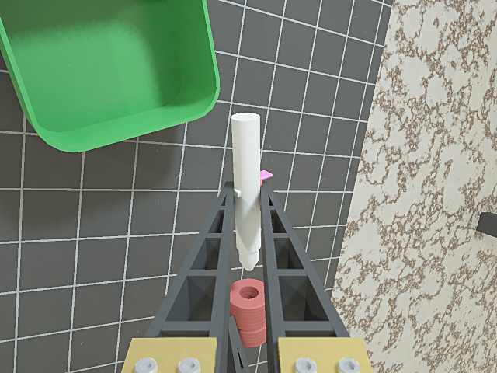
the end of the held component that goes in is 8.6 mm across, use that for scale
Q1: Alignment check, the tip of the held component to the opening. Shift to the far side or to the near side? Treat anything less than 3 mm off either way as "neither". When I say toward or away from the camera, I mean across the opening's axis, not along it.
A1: neither

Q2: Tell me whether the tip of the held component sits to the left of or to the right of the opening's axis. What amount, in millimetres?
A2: 0.0 mm

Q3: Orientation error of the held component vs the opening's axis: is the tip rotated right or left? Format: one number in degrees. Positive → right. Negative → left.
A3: +1

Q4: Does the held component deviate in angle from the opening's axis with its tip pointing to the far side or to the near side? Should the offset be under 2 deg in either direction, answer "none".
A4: none

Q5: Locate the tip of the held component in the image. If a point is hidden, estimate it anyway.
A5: (249, 268)

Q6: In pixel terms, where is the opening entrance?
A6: (248, 292)

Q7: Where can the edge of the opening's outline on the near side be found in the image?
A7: (248, 299)

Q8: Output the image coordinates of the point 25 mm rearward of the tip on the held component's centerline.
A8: (247, 220)

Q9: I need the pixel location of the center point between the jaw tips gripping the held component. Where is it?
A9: (247, 190)

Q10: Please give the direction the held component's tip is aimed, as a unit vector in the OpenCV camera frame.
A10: [0.02, 0.90, 0.44]

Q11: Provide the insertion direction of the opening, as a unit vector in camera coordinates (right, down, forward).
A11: [0.00, 0.90, 0.44]

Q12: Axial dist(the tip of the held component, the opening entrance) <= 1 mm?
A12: no

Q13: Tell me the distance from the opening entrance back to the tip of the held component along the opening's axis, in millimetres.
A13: 15.0

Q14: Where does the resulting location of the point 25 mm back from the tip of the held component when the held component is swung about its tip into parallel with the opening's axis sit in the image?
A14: (249, 220)

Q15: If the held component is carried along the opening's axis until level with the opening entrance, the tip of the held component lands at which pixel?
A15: (249, 294)
